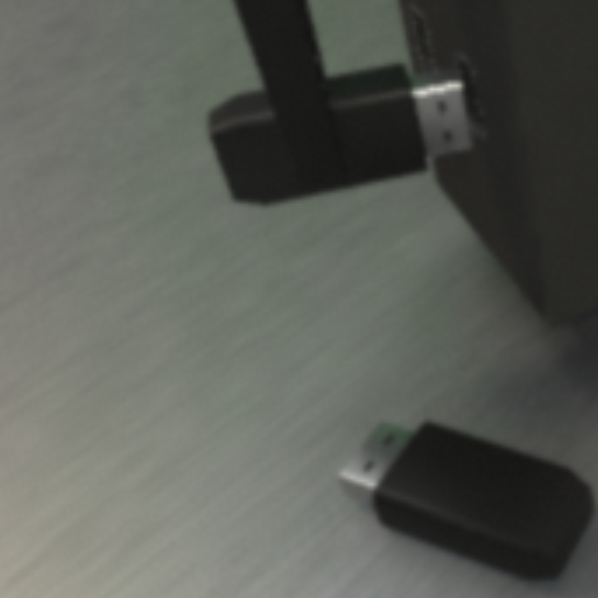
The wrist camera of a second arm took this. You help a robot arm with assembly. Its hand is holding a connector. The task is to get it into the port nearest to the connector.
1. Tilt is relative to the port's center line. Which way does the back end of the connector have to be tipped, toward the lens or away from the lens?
Toward the lens

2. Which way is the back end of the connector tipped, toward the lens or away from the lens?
Away from the lens

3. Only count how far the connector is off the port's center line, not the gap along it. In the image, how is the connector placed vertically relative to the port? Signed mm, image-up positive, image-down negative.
-1.7 mm

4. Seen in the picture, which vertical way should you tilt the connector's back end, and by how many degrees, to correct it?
Down, 8°

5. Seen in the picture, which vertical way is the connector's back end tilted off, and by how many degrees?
Up, 8°

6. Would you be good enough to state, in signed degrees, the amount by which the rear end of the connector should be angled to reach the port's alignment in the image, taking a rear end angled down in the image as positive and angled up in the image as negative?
+8°
